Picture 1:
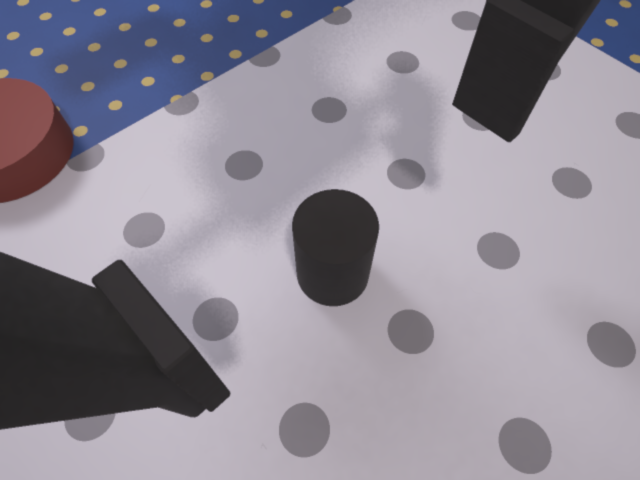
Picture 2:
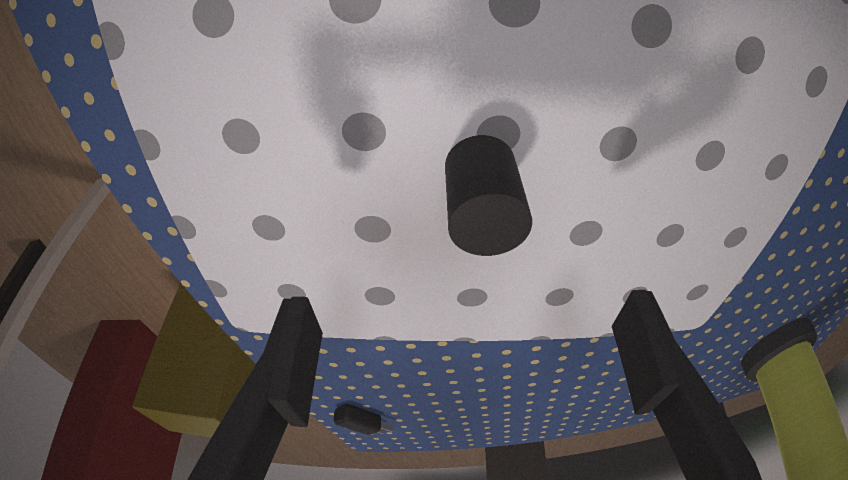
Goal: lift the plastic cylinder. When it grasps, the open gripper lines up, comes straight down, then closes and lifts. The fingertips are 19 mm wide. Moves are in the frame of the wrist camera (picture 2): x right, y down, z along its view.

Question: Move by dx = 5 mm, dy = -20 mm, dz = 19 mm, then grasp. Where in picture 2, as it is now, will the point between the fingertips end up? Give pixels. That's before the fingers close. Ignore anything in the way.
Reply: [480, 250]

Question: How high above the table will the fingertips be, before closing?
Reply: 33 mm

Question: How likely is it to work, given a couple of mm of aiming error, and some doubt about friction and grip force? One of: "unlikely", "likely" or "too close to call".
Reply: too close to call

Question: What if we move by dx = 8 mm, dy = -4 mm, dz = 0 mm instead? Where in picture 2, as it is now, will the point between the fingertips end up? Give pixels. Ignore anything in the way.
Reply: [498, 303]

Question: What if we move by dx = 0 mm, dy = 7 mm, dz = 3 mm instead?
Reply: [471, 334]

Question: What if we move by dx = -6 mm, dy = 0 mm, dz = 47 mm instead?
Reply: [445, 295]

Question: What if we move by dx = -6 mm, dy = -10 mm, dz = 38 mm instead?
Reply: [448, 274]
